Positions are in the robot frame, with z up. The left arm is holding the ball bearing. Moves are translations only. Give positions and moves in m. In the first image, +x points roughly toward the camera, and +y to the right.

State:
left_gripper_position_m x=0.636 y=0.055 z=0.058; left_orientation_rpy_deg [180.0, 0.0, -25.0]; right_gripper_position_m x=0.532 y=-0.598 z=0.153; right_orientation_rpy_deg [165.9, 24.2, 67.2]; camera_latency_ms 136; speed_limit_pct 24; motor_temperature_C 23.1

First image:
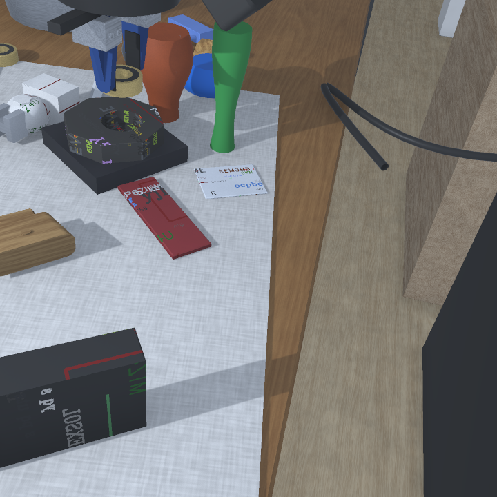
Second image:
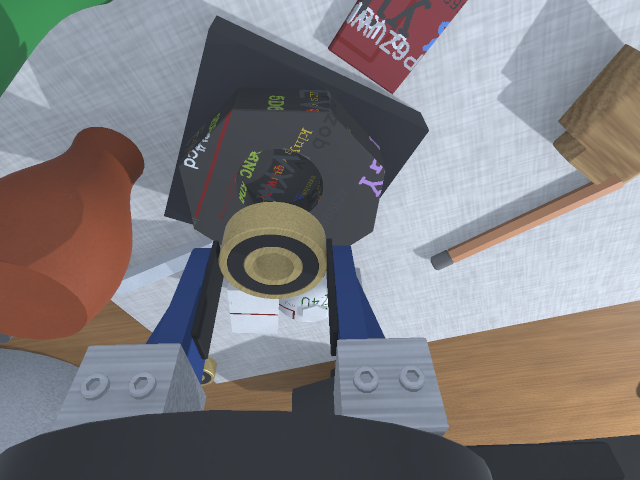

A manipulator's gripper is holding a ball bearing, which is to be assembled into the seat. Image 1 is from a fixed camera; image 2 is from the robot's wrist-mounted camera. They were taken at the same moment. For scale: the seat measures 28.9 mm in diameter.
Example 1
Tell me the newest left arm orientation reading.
[180.0, 0.0, -25.0]
